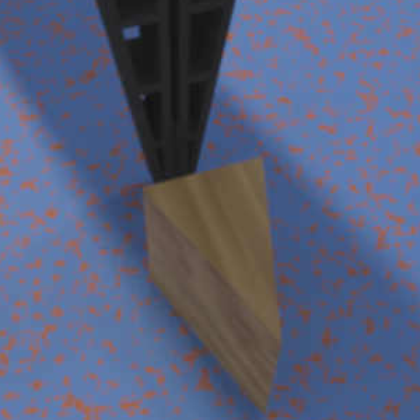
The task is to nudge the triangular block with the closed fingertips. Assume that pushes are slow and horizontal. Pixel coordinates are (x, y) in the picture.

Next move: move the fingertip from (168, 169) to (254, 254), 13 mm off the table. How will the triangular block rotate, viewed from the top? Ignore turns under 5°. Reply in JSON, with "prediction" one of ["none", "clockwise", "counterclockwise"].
{"prediction": "clockwise"}
